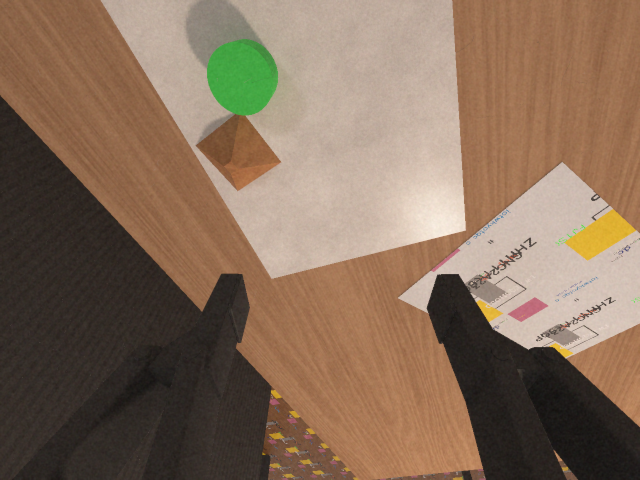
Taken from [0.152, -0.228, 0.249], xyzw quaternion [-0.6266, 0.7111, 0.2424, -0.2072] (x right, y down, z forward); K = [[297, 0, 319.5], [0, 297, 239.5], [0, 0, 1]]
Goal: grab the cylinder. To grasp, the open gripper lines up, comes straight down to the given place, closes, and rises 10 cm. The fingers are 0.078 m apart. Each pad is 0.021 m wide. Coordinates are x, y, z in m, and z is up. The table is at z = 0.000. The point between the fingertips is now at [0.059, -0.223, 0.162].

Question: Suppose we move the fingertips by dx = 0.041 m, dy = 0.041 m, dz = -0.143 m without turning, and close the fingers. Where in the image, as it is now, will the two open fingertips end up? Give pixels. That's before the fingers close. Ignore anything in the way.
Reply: [217, 113] and [322, 112]

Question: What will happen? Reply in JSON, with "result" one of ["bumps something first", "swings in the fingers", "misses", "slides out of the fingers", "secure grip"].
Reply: {"result": "slides out of the fingers"}
